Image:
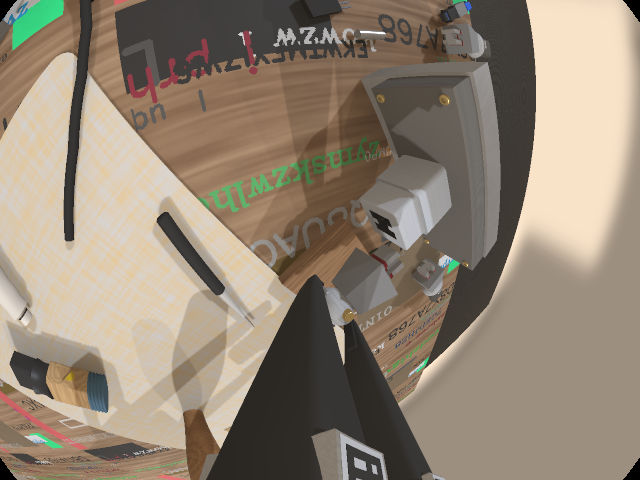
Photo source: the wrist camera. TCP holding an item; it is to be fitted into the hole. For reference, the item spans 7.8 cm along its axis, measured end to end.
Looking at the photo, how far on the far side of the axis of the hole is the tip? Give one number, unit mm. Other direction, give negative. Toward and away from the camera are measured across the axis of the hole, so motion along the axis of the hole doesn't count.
21.2
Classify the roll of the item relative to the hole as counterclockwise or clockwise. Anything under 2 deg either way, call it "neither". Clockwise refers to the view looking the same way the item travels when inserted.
counterclockwise
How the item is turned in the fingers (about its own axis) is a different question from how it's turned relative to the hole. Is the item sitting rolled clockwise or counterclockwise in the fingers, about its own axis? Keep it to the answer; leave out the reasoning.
clockwise
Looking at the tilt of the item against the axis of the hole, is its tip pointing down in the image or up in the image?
down
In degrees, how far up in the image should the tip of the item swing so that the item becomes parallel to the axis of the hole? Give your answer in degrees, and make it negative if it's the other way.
2
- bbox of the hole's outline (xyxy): [370, 210, 395, 238]
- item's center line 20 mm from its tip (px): (369, 277)
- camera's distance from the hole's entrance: 12.4 cm
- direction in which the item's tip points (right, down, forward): [0.77, -0.63, 0.11]
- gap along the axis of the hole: 0.5 mm
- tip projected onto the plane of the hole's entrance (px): (394, 254)
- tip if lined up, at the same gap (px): (382, 225)
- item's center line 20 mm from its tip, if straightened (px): (370, 278)
